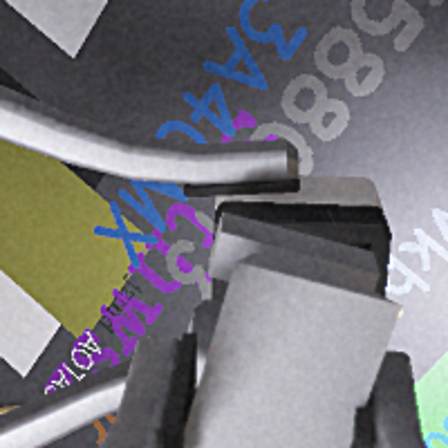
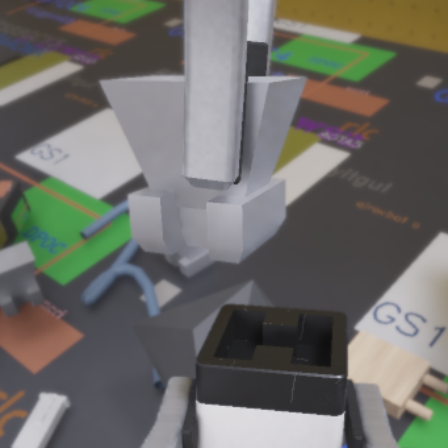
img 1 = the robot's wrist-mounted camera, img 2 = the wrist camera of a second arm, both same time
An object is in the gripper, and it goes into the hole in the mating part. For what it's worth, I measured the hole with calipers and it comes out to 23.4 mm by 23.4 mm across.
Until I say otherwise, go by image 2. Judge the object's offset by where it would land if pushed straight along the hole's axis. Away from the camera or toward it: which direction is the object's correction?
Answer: Away from the camera.

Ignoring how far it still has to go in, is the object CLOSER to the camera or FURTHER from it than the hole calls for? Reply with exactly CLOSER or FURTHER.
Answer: CLOSER

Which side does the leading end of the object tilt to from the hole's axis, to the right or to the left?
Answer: right

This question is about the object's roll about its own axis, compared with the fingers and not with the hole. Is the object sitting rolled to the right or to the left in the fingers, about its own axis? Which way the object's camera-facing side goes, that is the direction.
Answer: left

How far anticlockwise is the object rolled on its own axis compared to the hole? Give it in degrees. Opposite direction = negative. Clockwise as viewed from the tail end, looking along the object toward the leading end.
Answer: -14

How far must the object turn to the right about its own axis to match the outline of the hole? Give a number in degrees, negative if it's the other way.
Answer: 14
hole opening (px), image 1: (298,302)
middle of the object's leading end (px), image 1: (275,291)
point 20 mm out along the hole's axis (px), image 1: (304,362)
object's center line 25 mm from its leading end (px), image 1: (280,377)
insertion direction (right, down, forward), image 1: [0.00, -0.36, 0.93]
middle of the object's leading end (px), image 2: (213,241)
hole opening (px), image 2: (277,335)
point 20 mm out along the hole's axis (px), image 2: (280,246)
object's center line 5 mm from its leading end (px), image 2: (212,217)
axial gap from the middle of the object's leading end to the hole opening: 22 mm
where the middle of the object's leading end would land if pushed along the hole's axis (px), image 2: (214,341)
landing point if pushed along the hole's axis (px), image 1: (272,233)

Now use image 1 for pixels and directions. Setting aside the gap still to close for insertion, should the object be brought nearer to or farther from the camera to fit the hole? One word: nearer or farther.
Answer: farther

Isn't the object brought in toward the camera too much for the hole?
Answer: Yes
